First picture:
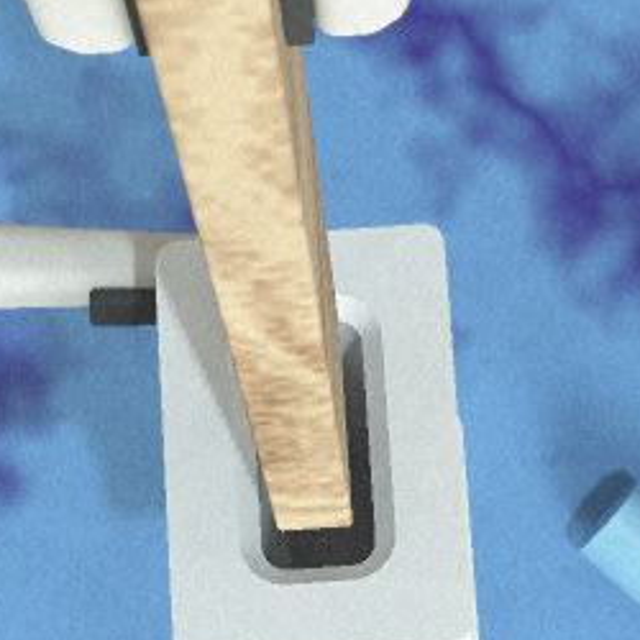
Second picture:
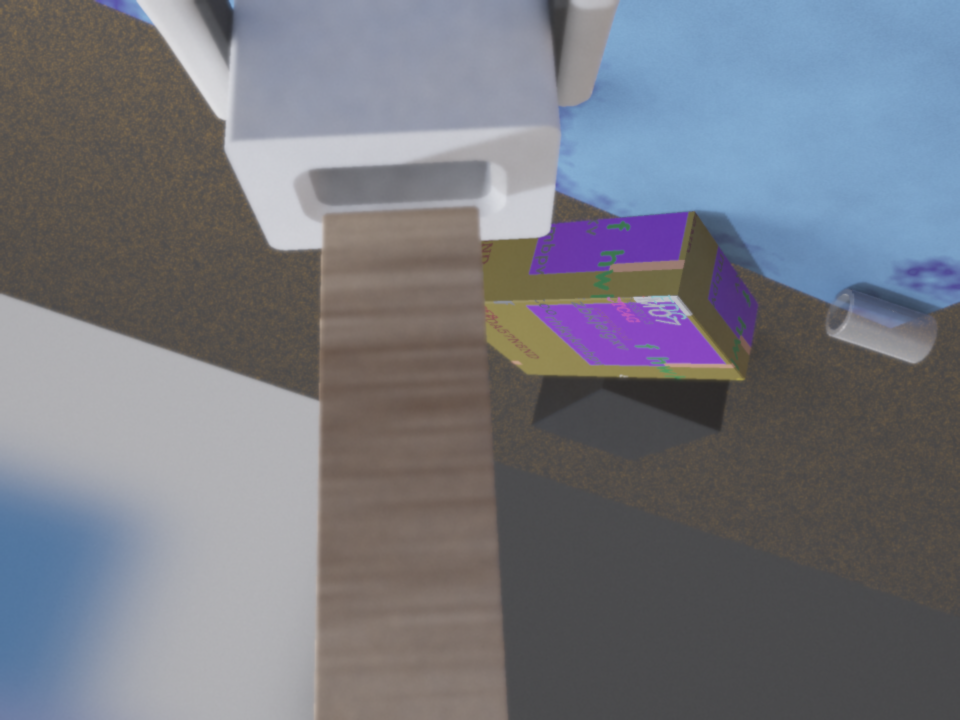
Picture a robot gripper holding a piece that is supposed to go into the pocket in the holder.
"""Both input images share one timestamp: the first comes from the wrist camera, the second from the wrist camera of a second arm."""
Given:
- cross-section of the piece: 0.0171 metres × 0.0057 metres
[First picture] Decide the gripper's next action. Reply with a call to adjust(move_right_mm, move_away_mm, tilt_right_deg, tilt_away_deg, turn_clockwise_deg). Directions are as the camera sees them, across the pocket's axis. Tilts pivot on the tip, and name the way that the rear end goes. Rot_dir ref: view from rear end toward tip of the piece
adjust(0.0, 0.0, 0, 0, 0)
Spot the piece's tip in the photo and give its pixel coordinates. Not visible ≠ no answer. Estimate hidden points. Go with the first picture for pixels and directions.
(308, 423)
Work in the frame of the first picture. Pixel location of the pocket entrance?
(311, 437)
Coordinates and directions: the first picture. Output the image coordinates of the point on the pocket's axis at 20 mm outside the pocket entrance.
(293, 346)
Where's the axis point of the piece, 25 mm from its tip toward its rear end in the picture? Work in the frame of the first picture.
(284, 301)
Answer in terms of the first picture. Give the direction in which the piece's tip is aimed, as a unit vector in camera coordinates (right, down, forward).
[0.01, 0.21, 0.98]
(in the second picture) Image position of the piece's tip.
(402, 220)
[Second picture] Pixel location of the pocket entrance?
(402, 194)
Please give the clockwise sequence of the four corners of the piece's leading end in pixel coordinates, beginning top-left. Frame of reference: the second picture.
(326, 212), (474, 205), (475, 227), (333, 234)
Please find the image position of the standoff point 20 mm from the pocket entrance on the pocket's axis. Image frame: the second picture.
(405, 359)
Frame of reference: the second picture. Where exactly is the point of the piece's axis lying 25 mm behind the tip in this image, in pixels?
(407, 435)
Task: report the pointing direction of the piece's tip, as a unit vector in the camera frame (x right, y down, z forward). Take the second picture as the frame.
[-0.05, -0.93, 0.36]
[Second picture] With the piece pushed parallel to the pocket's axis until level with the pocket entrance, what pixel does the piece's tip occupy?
(402, 194)
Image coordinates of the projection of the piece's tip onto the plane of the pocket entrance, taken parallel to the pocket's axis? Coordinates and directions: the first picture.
(311, 437)
